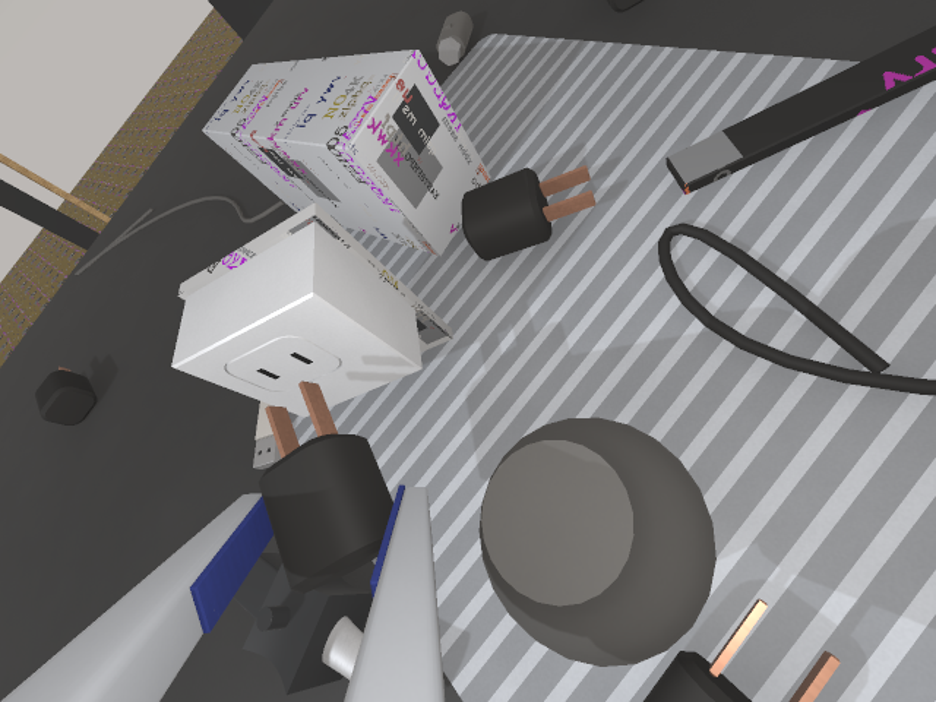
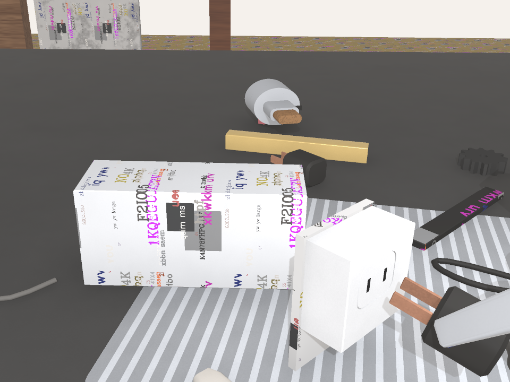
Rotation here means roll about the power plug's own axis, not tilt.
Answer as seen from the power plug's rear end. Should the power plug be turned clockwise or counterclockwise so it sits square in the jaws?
clockwise

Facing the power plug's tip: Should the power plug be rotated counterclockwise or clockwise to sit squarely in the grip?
counterclockwise

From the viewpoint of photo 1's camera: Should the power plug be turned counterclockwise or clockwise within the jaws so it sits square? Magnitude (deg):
clockwise, 21.8 deg

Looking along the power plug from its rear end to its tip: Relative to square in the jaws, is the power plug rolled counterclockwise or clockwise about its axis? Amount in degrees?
counterclockwise, 21.8 deg
